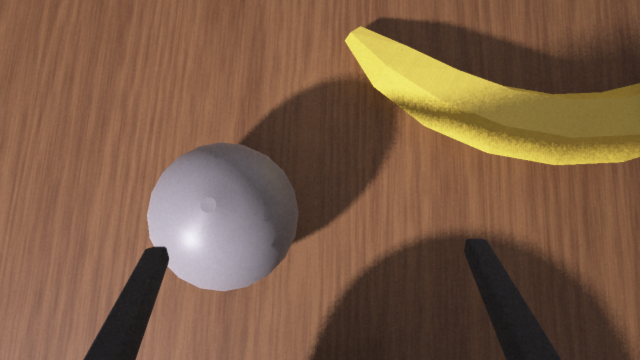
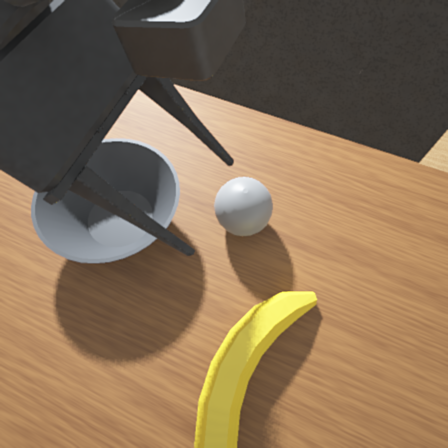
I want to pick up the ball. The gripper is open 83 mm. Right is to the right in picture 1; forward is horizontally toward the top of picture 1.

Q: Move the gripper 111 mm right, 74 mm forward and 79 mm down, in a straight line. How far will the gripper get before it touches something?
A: About 98 mm

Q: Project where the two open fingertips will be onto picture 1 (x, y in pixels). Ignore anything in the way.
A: [460, 104] and [632, 100]

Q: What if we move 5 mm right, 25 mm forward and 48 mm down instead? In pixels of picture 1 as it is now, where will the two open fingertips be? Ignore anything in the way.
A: [223, 194] and [434, 189]
